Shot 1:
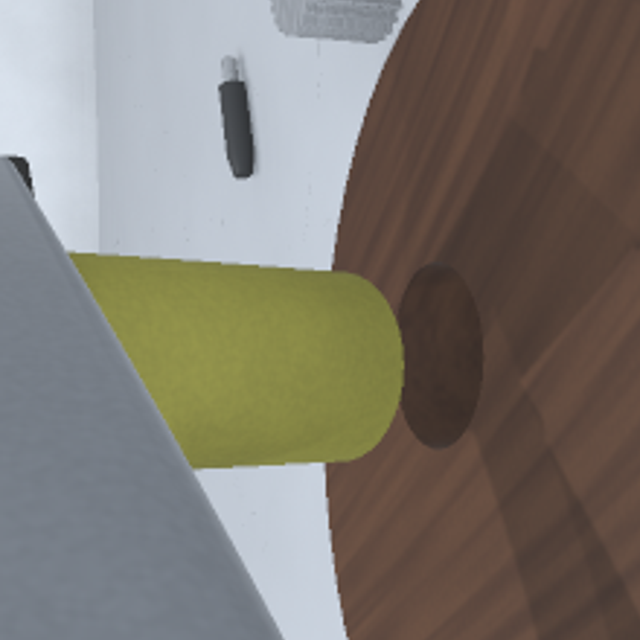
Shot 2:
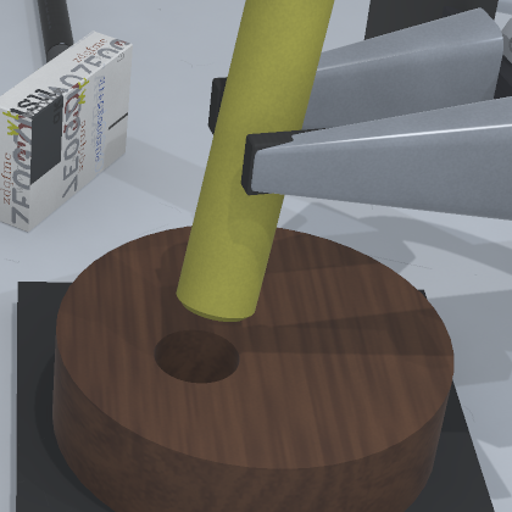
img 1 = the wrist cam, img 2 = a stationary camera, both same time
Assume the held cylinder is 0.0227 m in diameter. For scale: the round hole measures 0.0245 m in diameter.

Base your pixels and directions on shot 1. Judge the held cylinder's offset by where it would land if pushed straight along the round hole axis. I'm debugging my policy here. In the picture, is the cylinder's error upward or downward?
Downward
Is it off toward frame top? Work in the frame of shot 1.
No
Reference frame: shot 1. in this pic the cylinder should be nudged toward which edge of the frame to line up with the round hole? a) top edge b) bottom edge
a
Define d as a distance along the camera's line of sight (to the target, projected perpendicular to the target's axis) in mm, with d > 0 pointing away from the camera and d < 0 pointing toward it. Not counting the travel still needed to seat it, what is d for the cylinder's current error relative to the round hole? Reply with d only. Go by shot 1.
-5
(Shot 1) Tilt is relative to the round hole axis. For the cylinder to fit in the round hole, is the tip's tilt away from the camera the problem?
Yes
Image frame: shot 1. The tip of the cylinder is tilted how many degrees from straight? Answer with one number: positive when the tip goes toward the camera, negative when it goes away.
-17°
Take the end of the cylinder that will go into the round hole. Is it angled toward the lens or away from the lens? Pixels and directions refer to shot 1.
Away from the lens
